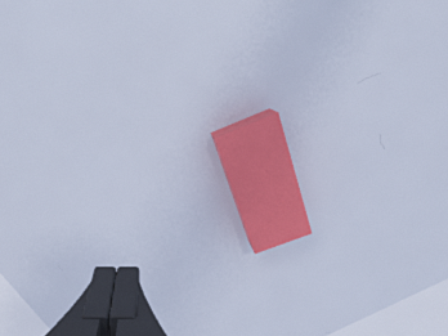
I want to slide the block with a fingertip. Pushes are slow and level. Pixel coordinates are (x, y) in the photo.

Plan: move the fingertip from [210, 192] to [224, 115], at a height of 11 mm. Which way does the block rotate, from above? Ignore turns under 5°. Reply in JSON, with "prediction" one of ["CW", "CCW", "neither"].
{"prediction": "CW"}
